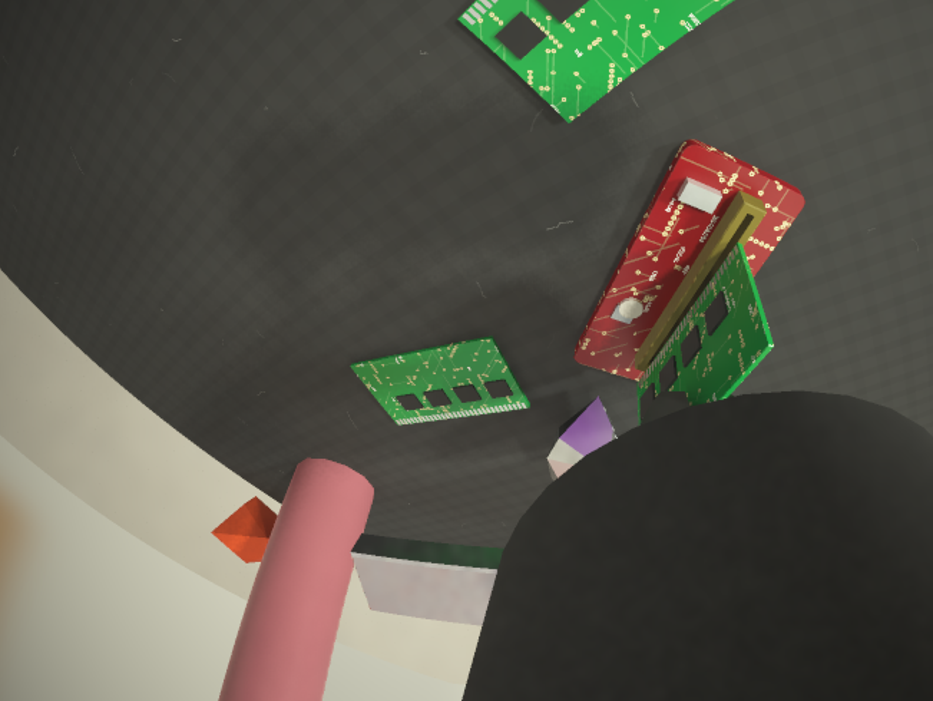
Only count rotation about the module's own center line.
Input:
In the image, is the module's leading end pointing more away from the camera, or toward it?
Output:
away
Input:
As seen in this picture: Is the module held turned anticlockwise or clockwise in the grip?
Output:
clockwise
